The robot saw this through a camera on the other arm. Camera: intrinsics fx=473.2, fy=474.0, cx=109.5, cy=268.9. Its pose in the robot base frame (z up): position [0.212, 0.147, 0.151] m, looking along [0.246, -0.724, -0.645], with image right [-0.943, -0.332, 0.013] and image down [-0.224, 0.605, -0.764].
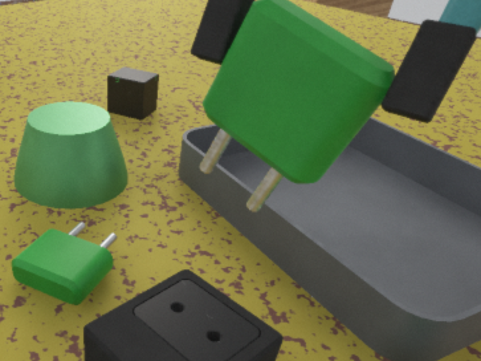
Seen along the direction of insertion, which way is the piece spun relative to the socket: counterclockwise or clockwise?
It's spun counterclockwise.

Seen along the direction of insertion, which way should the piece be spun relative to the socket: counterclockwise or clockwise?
It should be spun clockwise.

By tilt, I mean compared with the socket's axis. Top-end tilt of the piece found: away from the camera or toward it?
The top end is tilted 2° toward the camera.

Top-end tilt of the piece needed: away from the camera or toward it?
The top end needs tilting 2° away from the camera.

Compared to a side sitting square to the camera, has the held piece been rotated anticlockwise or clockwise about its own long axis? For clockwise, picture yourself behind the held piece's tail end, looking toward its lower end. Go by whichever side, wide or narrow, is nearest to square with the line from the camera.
Clockwise

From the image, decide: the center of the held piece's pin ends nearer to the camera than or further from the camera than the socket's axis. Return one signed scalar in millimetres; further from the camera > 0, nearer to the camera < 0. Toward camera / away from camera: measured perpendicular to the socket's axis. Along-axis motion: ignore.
+3.4

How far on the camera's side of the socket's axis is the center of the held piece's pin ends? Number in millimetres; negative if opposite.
-3.4

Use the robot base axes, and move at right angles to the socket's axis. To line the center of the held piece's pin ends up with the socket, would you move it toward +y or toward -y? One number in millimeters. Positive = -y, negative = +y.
-3.6

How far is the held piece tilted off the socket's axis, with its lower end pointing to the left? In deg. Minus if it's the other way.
+19

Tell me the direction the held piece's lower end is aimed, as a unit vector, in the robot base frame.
[0.33, -0.02, -0.95]

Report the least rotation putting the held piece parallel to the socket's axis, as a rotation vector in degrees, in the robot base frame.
[1, 19, 0]

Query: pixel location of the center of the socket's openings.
(195, 321)

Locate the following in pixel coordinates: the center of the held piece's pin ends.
(227, 188)

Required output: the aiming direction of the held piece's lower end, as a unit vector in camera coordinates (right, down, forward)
[-0.31, 0.64, 0.70]

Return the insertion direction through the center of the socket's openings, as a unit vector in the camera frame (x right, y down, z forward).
[-0.01, 0.76, 0.64]

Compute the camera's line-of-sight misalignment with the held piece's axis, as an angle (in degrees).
60

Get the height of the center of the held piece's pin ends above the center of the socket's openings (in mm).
56.0

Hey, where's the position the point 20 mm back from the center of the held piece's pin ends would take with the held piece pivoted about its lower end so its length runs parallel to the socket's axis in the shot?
(240, 126)
